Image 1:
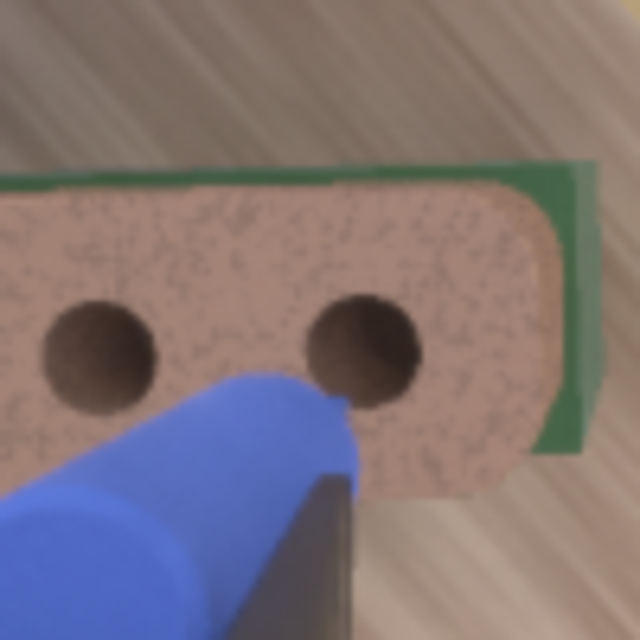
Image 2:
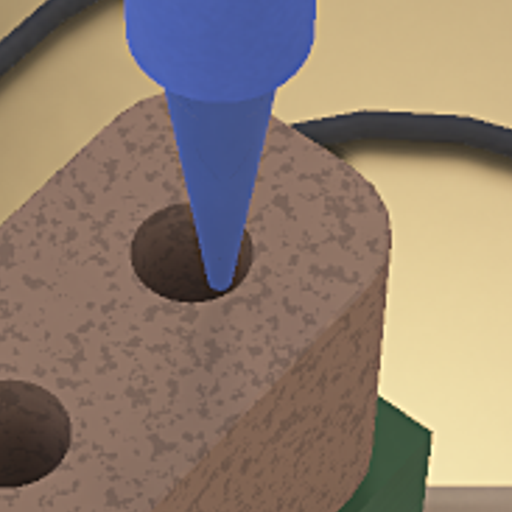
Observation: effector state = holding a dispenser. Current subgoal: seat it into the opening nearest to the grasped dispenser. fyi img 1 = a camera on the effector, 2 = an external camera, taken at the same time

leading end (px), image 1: (339, 408)
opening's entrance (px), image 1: (363, 352)
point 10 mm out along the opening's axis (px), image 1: (346, 363)
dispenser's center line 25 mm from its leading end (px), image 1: (287, 449)
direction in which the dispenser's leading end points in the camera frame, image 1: [-0.03, -0.09, 1.00]
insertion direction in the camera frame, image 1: [-0.03, -0.09, 1.00]
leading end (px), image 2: (220, 280)
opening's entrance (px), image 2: (191, 252)
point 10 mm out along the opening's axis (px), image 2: (190, 185)
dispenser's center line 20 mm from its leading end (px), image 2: (220, 141)
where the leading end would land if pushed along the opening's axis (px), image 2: (220, 296)
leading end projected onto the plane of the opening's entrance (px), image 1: (343, 404)
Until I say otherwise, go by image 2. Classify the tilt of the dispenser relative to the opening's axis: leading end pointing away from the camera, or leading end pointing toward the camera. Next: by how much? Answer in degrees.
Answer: 0.0°
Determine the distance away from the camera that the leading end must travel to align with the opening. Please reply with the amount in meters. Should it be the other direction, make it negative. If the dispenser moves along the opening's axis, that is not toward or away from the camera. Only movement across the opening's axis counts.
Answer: 0.005
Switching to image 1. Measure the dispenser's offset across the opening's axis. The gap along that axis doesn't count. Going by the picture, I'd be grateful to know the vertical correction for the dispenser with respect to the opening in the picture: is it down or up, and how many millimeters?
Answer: Up, 5 mm
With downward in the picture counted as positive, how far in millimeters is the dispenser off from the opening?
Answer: +5 mm
